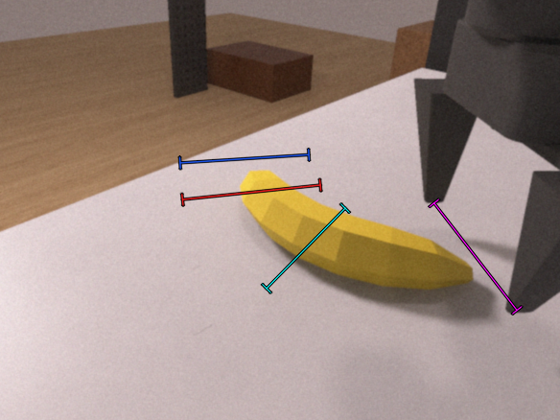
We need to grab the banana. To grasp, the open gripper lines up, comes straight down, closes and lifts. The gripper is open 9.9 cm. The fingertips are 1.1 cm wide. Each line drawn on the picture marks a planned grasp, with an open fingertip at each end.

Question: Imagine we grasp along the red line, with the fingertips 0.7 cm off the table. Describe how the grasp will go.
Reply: It's held firmly, and lifts cleanly.
